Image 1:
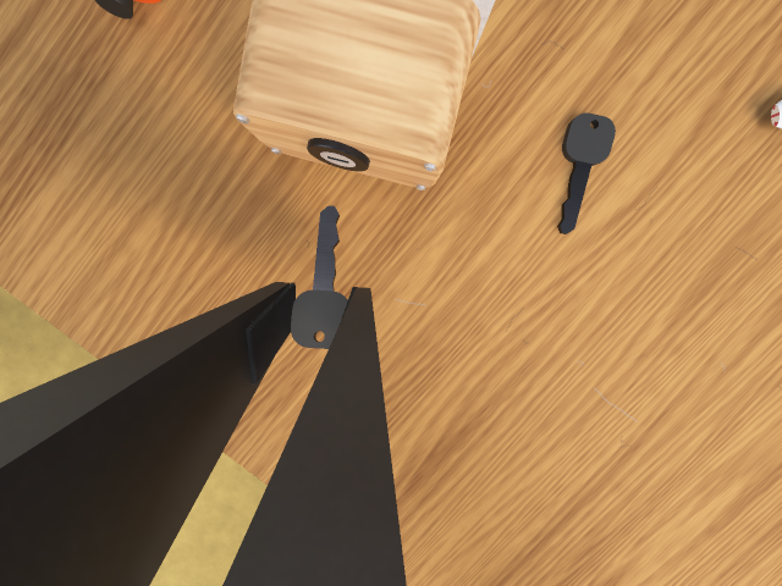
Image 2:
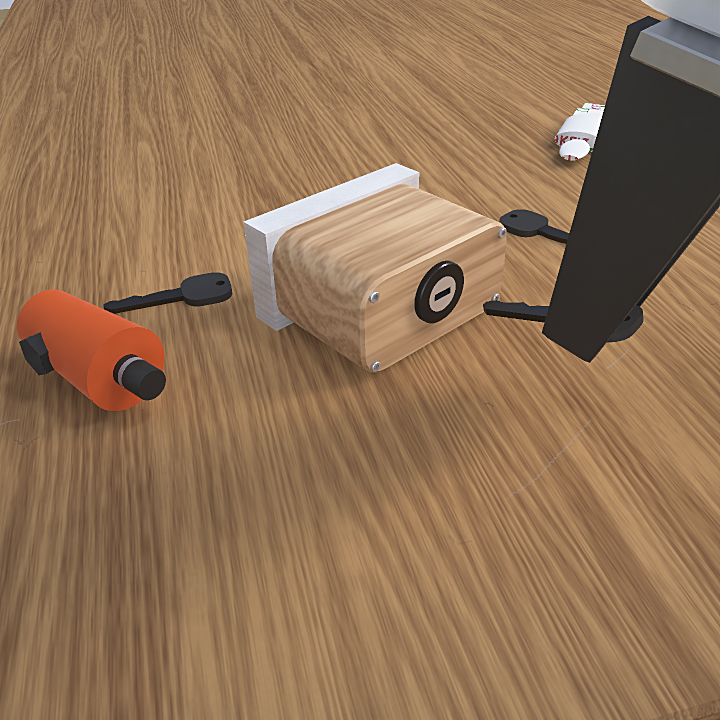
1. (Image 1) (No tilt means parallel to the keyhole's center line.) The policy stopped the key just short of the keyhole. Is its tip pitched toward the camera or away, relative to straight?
Its tip is pitched away from the camera.

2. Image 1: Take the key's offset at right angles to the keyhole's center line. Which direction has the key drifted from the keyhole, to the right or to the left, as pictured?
It has drifted to the right.

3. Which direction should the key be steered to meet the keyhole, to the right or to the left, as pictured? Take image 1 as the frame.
It should be steered to the left.

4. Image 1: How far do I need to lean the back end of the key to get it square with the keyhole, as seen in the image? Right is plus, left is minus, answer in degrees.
-6°

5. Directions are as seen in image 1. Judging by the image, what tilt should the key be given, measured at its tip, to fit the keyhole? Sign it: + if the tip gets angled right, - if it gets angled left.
6°

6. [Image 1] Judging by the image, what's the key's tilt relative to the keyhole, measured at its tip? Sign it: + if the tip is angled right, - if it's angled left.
-6°

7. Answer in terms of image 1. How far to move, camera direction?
2.8 mm away from the camera.

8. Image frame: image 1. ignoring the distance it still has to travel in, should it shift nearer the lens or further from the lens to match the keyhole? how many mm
further from the lens, 2.8 mm

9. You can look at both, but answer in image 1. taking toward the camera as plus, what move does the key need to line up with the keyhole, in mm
-2.8 mm
